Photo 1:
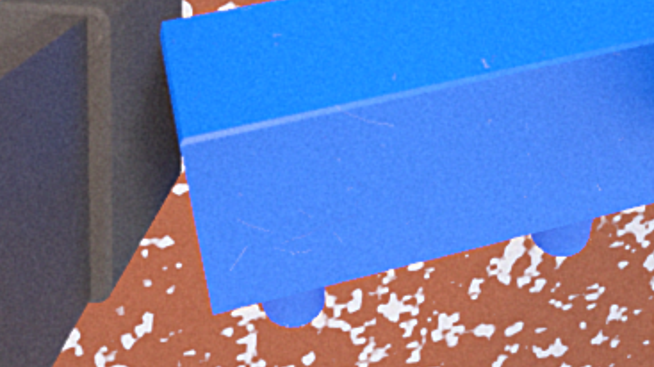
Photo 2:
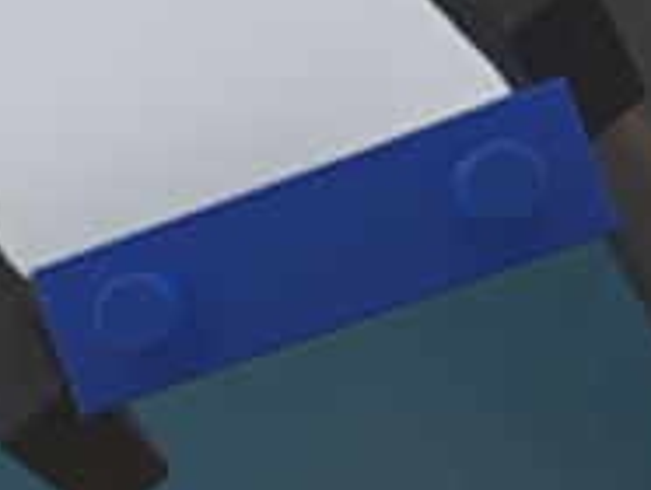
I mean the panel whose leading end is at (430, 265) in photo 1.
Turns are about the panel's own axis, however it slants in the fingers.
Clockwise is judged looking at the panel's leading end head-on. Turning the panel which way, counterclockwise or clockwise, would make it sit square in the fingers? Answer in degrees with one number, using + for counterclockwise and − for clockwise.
19

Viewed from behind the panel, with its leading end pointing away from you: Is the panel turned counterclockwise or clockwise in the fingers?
Counterclockwise

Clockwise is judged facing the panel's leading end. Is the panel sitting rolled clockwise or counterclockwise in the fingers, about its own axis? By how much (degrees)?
Clockwise, 19 degrees
